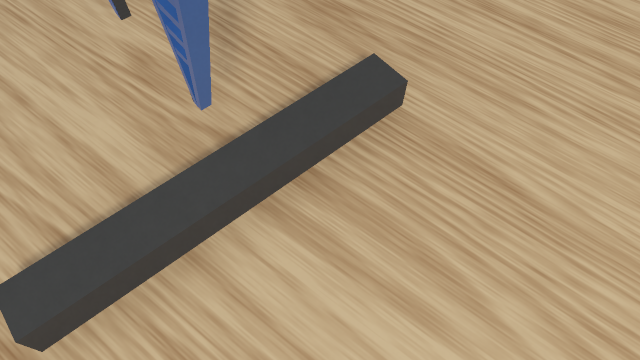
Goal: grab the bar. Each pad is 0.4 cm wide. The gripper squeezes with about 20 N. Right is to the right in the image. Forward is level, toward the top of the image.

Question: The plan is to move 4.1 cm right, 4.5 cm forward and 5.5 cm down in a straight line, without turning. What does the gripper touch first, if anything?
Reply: Nothing
